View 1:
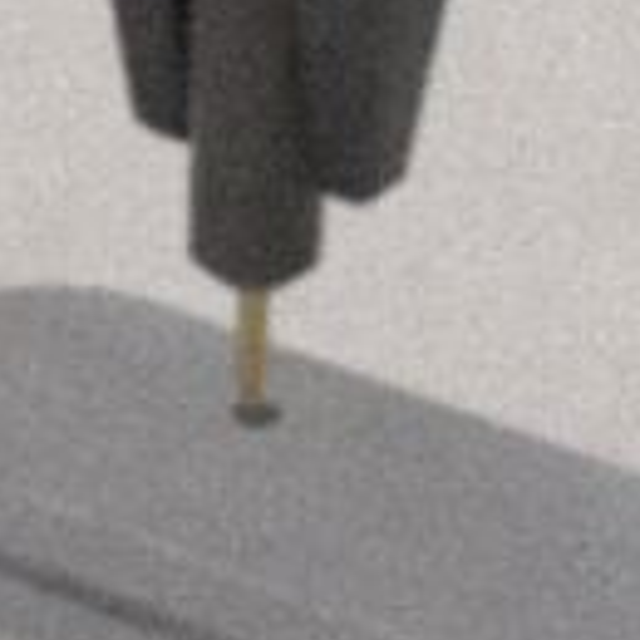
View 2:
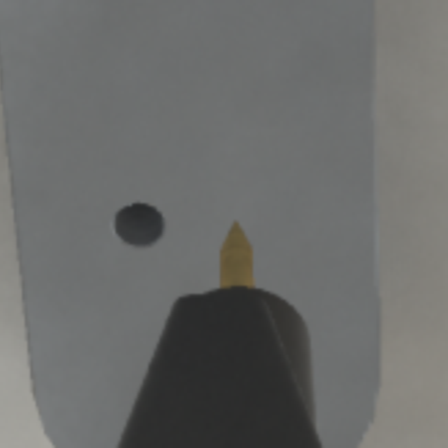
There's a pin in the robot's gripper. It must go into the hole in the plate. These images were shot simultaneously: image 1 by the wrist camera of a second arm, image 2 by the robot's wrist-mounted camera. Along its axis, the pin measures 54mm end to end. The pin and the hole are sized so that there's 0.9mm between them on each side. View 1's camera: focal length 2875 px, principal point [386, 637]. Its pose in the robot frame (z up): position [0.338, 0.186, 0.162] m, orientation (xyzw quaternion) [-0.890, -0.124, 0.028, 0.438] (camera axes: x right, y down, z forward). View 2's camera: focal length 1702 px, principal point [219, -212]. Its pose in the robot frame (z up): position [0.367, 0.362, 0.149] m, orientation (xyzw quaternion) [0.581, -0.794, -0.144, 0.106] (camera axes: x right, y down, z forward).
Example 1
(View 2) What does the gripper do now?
Move the pin 8.7 mm left and 5.2 mm to the far side. Then push it straight in.
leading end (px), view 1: [249, 413]
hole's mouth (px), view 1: [256, 412]
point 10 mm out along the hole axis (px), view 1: [260, 318]
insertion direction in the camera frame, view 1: [-0.06, 0.79, 0.61]
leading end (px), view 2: [236, 223]
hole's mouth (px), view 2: [139, 225]
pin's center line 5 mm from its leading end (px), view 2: [236, 258]
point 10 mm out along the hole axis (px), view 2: [133, 294]
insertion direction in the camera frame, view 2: [0.00, -0.35, 0.94]
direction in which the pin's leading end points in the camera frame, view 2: [0.00, -0.35, 0.94]
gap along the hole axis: 6.6 mm
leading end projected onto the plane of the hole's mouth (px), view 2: [235, 180]
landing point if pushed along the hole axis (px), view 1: [247, 475]

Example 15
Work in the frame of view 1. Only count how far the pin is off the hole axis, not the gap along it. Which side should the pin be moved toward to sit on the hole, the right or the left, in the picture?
right
